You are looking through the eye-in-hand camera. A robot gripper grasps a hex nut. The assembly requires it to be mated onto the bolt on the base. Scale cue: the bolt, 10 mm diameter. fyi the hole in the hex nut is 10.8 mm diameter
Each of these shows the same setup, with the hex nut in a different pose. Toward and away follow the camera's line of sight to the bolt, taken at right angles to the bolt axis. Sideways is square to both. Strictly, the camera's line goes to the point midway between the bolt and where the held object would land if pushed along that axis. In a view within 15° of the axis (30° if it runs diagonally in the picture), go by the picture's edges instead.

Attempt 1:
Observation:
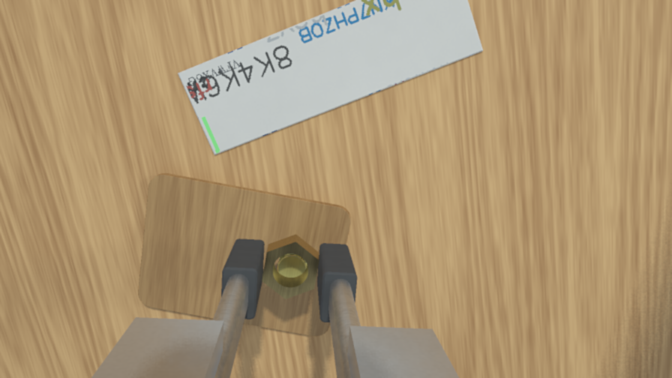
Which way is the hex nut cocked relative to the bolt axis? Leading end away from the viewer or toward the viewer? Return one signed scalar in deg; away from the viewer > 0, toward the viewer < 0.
5
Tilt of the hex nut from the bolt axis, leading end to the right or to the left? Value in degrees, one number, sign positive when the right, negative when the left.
-4
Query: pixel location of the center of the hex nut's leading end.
[291, 261]
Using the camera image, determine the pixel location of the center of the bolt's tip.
[291, 269]
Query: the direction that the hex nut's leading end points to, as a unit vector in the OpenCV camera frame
[-0.07, -0.19, 0.98]
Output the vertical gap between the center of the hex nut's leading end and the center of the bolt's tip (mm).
4

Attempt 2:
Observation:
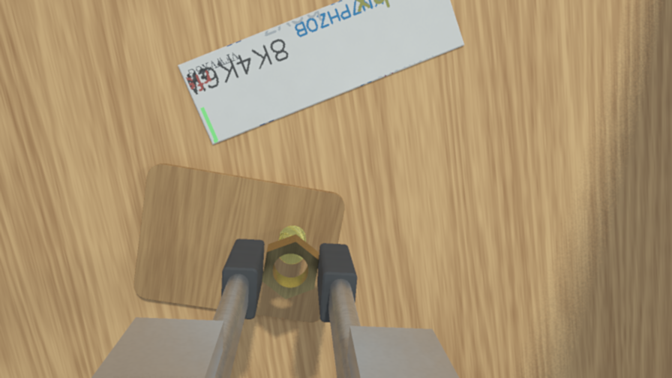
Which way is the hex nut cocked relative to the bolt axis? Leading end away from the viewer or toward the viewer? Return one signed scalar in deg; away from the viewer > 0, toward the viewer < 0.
0
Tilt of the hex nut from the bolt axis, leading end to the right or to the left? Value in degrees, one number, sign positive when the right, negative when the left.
0
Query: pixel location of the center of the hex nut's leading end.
[291, 261]
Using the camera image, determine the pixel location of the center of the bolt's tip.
[291, 251]
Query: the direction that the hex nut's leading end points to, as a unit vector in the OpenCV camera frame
[-0.07, -0.19, 0.98]
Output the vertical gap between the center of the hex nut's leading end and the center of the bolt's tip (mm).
11

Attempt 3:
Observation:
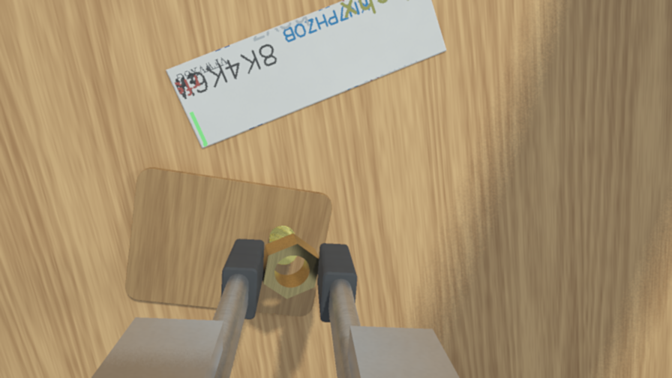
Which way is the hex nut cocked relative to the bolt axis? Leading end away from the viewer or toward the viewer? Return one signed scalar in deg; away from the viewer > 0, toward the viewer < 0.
-4
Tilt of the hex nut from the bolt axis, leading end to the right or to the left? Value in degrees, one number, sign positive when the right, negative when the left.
-5
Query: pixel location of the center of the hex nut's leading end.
[287, 259]
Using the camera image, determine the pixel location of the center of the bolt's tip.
[284, 252]
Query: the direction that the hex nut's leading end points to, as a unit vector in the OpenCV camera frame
[-0.24, -0.30, 0.92]
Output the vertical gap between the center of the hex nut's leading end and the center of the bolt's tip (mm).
17

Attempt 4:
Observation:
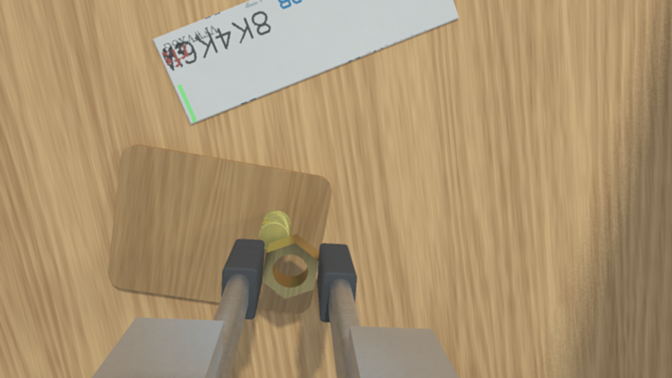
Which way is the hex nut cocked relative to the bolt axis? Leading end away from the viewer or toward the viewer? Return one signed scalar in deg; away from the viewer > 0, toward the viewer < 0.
-3
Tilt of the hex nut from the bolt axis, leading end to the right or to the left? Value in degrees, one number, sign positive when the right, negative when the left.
2
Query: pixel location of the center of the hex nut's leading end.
[291, 260]
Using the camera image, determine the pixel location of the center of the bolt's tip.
[274, 237]
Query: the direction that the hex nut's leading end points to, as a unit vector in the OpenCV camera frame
[-0.03, -0.25, 0.97]
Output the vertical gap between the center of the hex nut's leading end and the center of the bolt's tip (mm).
2

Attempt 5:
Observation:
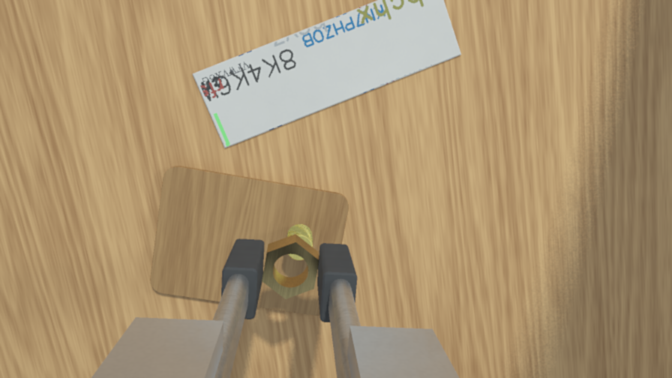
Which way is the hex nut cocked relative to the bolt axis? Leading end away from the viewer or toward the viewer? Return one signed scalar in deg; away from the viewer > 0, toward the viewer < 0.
-1
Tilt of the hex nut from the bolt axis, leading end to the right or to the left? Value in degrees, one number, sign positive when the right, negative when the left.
-1
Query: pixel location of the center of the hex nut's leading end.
[290, 261]
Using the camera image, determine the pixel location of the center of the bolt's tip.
[299, 248]
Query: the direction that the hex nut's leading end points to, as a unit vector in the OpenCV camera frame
[-0.08, -0.21, 0.97]
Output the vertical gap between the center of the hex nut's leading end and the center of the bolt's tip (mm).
22

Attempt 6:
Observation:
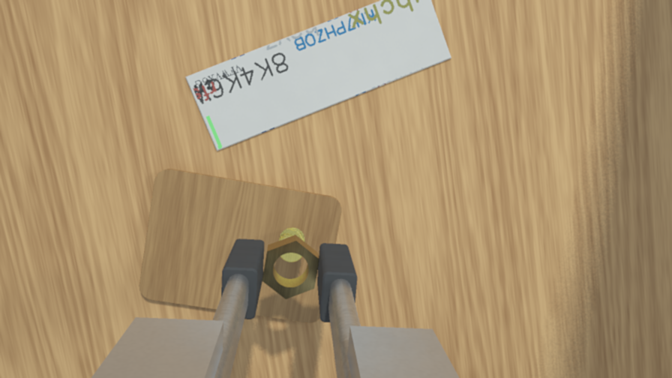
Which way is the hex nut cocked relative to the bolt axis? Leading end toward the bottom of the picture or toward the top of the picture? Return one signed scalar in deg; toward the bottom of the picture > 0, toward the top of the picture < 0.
-1
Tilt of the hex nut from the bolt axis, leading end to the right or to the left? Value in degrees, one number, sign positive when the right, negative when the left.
-2
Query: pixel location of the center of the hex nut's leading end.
[290, 262]
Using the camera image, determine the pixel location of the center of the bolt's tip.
[291, 249]
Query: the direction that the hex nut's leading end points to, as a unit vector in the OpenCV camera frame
[-0.10, -0.13, 0.99]
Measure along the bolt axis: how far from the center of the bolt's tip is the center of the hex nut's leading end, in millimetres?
Hard to tell from nearly end-on: probably 15 to 34 mm. A side view would help.

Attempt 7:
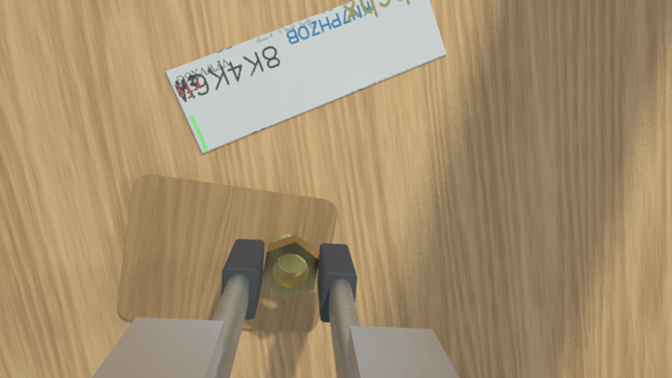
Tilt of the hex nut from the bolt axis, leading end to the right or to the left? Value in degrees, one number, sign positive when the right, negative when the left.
9
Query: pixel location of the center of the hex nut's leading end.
[291, 261]
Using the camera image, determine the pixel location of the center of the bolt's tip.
[292, 259]
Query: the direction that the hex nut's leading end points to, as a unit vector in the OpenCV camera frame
[-0.07, -0.19, 0.98]
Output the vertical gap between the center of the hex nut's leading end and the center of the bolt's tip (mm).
8

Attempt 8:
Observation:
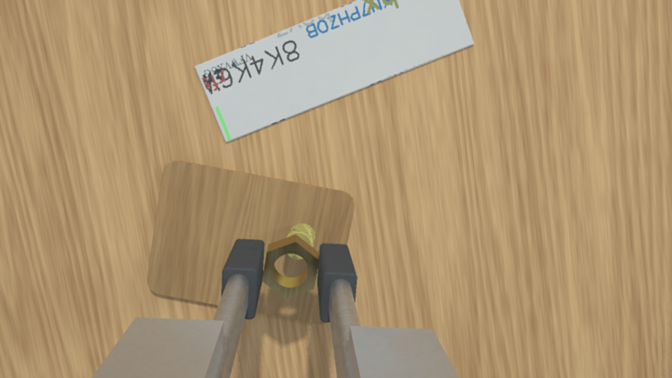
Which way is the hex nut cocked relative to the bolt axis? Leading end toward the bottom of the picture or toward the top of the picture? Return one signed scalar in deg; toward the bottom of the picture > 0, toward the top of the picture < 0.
-4
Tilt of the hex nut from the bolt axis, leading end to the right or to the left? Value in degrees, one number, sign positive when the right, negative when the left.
-5
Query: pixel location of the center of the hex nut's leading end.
[291, 261]
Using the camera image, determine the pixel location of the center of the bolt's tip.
[298, 245]
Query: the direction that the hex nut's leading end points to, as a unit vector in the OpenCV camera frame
[-0.07, -0.19, 0.98]
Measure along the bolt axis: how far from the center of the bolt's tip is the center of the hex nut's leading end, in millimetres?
Hard to tell from nearly end-on: probably 6 to 25 mm. A side view would help.
